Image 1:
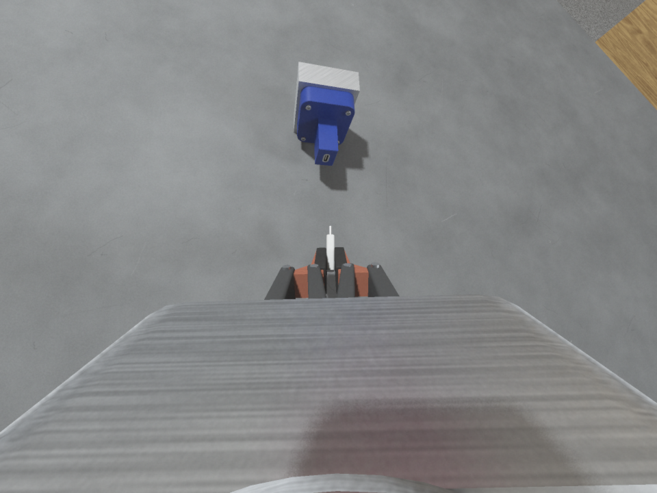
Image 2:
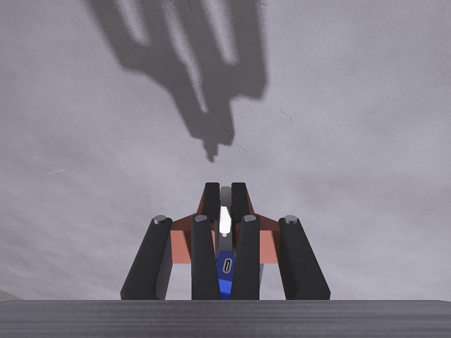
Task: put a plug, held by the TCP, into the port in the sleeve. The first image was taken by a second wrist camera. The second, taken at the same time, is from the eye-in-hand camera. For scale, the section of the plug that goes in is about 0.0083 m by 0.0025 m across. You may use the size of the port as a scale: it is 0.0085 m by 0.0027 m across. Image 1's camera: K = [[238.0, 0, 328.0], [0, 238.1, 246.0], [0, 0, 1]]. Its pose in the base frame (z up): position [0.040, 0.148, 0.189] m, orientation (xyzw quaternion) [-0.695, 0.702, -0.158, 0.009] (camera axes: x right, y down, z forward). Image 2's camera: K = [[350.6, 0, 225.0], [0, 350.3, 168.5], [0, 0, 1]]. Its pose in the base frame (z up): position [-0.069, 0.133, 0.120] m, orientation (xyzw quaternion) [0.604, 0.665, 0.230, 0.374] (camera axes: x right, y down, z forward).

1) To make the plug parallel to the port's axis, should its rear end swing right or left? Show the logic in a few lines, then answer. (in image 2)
Tip at (224, 229)
30 mm back along its center line: (225, 197)
If it were straight, that would be at (223, 197)
The difference has a component of 2.3 px right
At about 2.2 px/mm, that's 2.3 / 2.2 = 1.0 mm
Its rear end leans asin(1.0 / 30) = 2° that way, so its tip points left
Answer: Left

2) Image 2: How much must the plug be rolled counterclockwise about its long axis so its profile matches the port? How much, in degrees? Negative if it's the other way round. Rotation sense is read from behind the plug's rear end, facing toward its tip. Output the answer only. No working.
-13

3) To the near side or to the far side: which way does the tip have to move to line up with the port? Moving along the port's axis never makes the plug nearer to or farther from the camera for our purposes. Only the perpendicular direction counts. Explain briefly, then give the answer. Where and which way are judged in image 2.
Image 2: tip at (224, 229), port at (227, 265)
Image 1: tip at (330, 227), port at (326, 158)
Let g be the gap along the axis, d the offset away from image 2's camera, and s the offset to the right in image 2
s ≈ -1.5 mm
In image 2 it looks 18.0 mm out along the axis: 0.4 g + 0.92 d + 0.01 s = 18.0
In image 1 it looks 46.1 mm out along the axis: 0.83 g + 0.56 d + 0.01 s = 46.1
Solving: g = 59.9 mm, d = -6.5 mm
Answer: Far side
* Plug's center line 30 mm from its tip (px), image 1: (330, 269)
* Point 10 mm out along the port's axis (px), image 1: (326, 169)
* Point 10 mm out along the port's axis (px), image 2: (227, 259)
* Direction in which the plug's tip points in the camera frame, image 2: [-0.03, 0.62, 0.78]
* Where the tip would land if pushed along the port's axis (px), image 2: (225, 275)
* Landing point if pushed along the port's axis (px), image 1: (327, 152)

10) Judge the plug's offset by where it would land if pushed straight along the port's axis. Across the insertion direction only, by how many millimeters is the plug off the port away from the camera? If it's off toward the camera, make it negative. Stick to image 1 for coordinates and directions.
-6.7 mm
